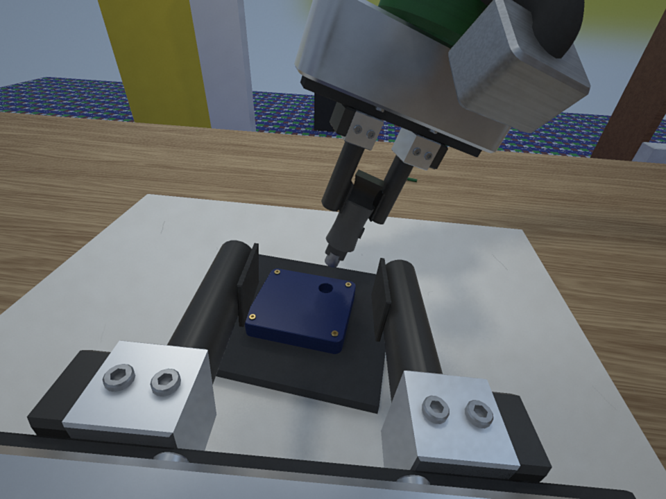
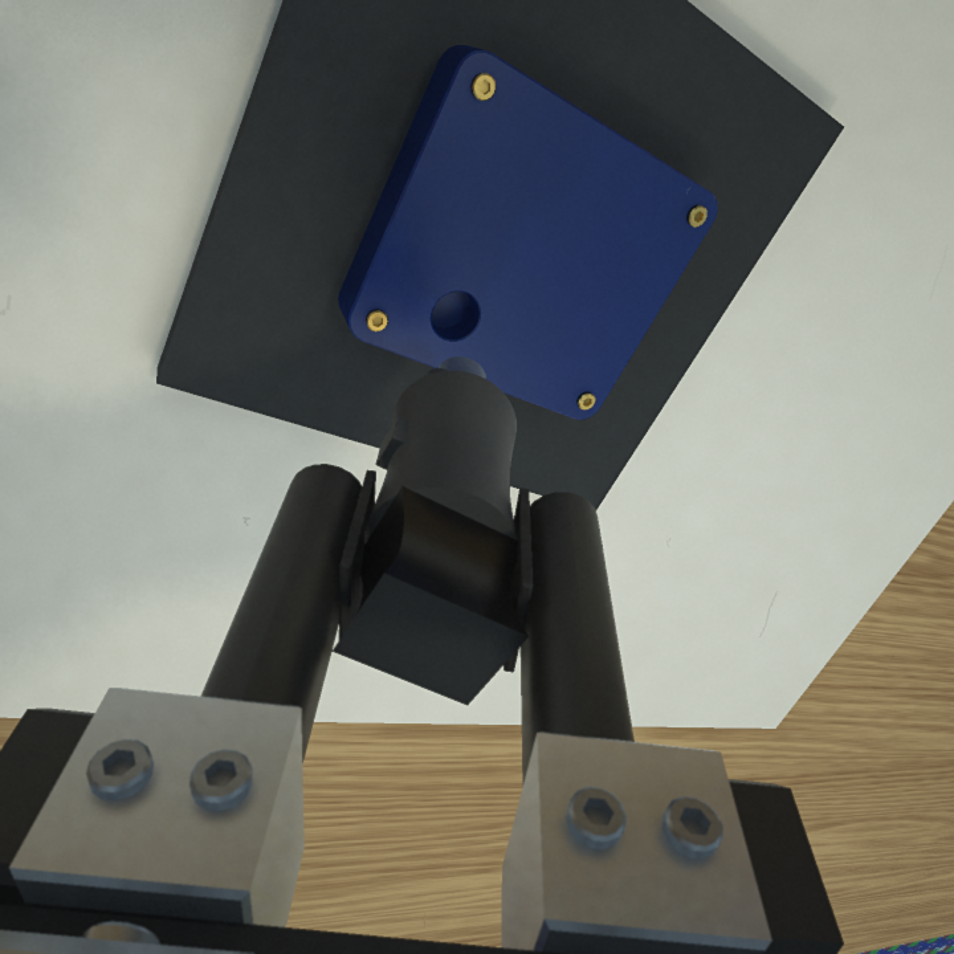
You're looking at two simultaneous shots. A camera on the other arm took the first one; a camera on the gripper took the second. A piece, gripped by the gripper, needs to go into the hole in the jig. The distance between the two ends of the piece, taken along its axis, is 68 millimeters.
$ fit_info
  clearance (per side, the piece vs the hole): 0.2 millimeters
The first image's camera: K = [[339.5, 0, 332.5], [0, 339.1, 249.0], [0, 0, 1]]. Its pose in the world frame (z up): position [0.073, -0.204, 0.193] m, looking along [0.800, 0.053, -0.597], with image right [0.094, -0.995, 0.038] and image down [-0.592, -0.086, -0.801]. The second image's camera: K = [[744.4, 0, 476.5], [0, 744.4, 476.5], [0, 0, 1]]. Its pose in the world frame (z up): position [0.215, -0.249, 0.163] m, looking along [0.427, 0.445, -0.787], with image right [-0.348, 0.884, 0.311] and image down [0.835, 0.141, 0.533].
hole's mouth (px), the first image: [325, 287]
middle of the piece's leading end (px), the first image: [330, 263]
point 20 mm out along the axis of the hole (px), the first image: [326, 266]
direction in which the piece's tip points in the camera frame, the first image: [-0.36, 0.80, 0.47]
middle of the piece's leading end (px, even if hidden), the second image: [460, 379]
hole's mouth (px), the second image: [456, 316]
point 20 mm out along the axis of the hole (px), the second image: [486, 355]
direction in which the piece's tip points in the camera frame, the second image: [0.04, -0.56, 0.83]
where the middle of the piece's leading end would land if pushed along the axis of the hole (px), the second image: [434, 342]
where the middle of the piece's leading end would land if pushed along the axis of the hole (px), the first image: [330, 282]
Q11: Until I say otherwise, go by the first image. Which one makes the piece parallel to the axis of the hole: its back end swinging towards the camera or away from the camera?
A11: towards
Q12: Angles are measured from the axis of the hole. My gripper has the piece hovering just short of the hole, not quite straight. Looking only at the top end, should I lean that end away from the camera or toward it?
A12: Toward the camera.
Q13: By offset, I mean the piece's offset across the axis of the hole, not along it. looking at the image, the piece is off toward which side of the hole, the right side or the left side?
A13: the right side
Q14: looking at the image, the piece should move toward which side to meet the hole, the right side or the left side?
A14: the left side
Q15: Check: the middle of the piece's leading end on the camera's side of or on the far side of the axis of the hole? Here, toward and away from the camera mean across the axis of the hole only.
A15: far side
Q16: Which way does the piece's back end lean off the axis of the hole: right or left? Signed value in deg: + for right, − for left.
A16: 19
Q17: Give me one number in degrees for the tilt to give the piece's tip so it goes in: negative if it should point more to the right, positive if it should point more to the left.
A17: -19°
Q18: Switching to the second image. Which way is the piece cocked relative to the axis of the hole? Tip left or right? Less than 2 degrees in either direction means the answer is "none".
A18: right
